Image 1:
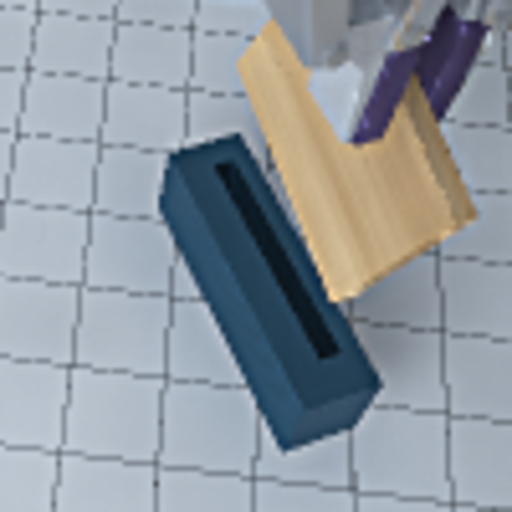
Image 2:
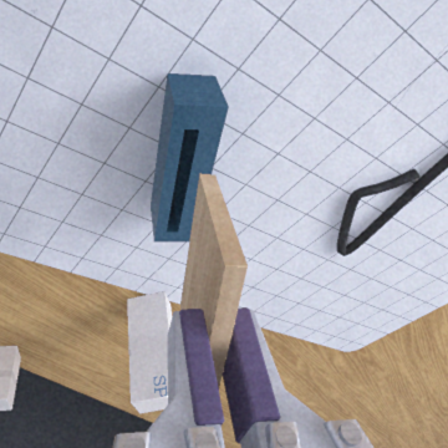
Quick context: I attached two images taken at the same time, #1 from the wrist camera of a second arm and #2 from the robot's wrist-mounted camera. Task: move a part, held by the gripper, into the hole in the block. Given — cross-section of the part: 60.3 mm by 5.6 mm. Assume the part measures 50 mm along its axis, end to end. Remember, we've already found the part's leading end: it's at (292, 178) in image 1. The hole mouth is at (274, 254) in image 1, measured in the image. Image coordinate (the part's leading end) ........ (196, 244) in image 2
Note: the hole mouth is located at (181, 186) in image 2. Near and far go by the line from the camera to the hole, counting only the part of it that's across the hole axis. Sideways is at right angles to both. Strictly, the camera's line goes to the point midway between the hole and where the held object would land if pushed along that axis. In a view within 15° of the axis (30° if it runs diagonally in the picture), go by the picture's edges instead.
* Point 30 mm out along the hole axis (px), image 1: (301, 184)
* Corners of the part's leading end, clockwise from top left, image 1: (235, 64), (256, 60), (353, 297), (331, 304)
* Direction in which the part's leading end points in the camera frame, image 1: [-0.22, 0.30, 0.93]
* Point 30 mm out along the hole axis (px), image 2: (191, 239)
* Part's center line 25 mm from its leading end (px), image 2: (204, 289)
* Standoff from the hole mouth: 31.5 mm
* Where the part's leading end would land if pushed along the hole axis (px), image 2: (184, 188)
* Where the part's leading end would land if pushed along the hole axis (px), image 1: (265, 252)
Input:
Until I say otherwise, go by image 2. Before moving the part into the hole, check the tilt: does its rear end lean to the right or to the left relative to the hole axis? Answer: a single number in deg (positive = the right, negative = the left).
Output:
-0.8
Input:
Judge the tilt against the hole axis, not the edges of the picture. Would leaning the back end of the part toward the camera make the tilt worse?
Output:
Yes
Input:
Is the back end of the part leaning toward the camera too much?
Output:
Yes
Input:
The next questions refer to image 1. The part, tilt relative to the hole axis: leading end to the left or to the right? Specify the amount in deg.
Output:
14.4° left
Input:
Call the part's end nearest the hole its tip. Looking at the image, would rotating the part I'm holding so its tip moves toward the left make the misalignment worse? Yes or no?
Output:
Yes
